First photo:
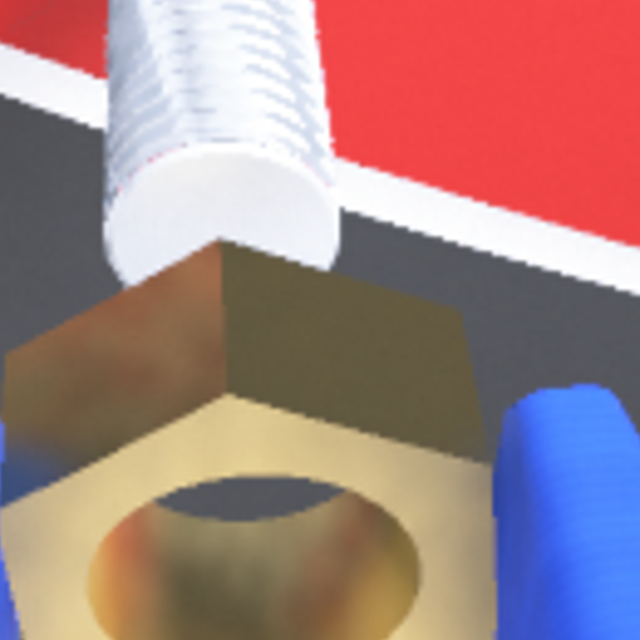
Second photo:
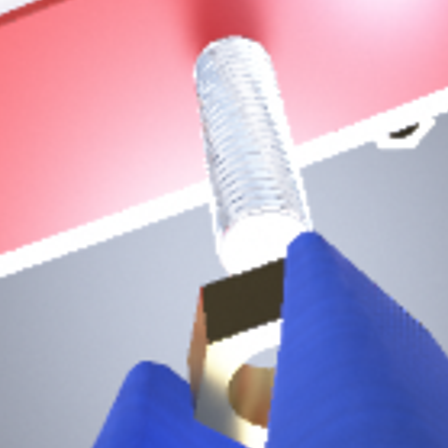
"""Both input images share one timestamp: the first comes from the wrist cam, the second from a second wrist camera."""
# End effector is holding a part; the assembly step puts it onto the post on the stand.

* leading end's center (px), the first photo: (244, 420)
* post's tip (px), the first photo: (223, 238)
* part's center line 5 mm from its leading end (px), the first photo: (251, 540)
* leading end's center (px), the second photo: (277, 325)
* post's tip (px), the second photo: (267, 250)
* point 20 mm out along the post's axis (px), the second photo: (300, 427)
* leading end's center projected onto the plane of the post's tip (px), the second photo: (264, 252)
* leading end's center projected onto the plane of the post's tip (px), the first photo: (233, 238)

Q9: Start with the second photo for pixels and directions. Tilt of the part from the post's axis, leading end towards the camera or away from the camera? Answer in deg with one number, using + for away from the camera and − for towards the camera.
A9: 0
